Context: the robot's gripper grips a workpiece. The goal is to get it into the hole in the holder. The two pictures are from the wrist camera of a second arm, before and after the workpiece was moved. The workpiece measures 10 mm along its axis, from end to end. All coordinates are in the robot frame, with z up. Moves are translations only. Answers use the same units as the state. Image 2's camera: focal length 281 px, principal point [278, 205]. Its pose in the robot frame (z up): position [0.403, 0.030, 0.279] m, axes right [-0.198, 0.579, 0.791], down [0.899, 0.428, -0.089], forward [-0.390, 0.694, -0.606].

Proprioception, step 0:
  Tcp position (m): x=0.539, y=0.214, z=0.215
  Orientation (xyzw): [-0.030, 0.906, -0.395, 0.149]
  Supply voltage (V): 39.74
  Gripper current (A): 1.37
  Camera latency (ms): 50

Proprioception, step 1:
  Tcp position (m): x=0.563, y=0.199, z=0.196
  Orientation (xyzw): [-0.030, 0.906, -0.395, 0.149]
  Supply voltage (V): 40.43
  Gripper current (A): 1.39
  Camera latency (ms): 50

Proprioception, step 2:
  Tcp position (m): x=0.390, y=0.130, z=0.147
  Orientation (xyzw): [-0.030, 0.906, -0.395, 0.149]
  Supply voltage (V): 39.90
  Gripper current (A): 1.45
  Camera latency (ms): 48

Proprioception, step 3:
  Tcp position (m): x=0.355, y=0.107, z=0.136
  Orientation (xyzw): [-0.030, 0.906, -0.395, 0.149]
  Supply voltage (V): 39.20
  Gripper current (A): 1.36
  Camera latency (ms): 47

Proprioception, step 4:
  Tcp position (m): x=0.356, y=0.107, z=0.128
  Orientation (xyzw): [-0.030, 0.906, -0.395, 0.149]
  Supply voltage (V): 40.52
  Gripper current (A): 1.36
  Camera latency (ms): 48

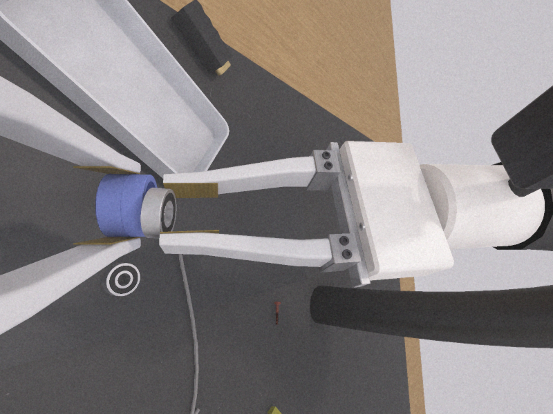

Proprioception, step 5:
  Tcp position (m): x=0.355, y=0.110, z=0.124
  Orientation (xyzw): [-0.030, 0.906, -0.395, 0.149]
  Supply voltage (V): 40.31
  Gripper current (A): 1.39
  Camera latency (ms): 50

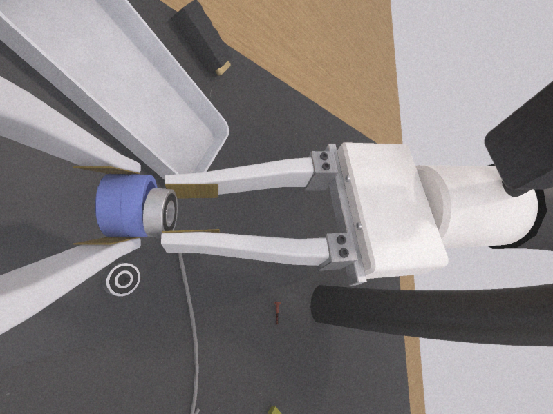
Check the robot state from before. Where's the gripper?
x=0.355, y=0.110, z=0.124
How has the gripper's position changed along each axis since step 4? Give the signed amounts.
x=-0.001, y=0.003, z=-0.004
